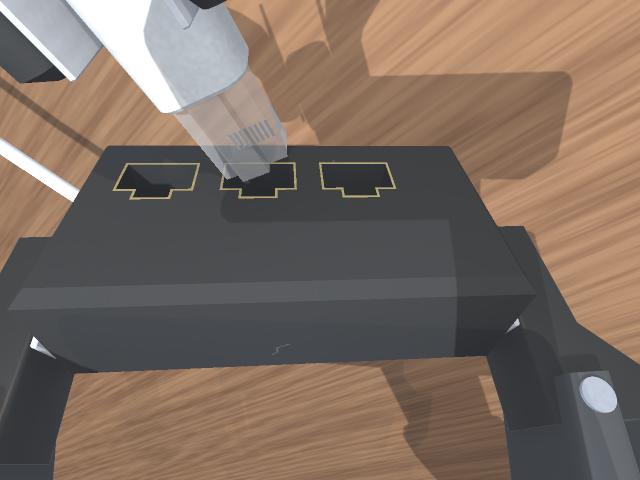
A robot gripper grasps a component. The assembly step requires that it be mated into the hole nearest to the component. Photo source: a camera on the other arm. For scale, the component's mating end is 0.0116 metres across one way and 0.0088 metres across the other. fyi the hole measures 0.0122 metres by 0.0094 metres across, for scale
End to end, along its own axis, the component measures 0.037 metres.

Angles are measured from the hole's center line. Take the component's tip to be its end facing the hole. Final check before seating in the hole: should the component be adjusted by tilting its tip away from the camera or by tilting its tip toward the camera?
It should be adjusted by tilting its tip 3° toward the camera.
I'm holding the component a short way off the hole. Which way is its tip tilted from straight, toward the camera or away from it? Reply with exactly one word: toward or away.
away
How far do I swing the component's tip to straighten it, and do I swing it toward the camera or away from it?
3°, toward the camera
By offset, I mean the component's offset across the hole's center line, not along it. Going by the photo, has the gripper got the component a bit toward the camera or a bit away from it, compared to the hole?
A bit away from the camera, 1.8 mm.
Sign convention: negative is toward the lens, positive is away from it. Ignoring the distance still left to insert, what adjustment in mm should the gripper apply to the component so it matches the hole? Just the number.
-1.8
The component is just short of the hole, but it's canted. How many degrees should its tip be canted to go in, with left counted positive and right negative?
+25°
